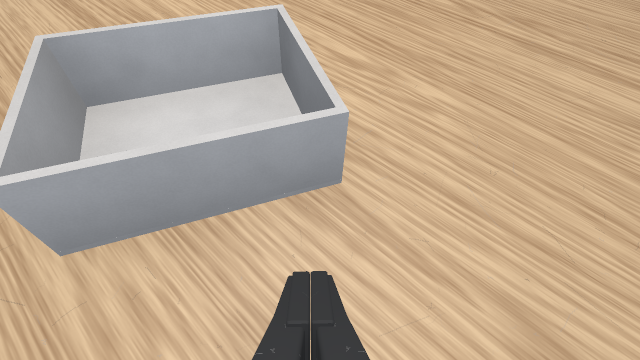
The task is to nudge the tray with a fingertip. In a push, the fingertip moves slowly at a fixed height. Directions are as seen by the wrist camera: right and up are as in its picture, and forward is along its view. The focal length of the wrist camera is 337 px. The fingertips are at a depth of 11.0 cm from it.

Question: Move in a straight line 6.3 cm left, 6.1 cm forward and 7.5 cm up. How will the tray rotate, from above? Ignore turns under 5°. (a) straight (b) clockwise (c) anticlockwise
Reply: a

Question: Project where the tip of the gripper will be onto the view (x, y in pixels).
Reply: [189, 114]

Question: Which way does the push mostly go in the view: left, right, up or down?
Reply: up
